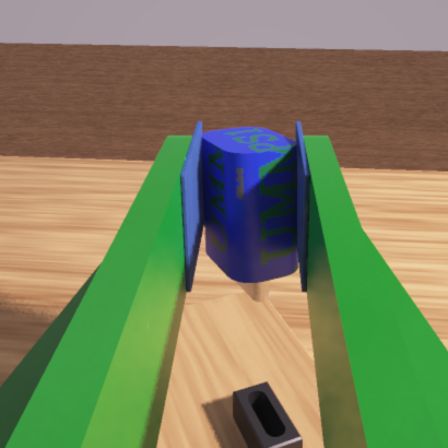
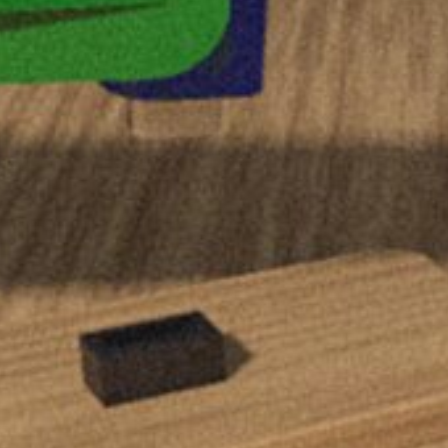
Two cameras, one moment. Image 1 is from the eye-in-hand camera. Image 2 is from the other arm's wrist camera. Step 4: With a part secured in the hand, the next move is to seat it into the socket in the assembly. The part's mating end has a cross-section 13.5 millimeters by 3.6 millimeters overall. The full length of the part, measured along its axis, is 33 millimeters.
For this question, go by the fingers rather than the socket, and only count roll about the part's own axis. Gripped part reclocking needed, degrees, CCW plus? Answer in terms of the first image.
-25°

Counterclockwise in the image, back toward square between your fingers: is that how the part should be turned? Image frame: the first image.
No

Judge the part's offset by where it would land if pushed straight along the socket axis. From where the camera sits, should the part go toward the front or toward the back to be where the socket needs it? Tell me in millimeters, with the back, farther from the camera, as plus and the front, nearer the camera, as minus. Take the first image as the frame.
-5.4 mm

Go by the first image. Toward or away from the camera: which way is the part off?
Away from the camera

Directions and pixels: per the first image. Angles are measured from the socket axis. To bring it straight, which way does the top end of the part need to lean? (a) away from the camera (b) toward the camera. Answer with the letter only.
b

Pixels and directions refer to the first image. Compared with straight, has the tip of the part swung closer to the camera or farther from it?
closer

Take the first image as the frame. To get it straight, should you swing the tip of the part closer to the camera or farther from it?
farther

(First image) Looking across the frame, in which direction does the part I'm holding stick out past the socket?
To the left.

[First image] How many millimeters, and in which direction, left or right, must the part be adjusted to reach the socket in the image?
3.2 mm, right

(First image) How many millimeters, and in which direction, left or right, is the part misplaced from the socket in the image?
3.2 mm, left
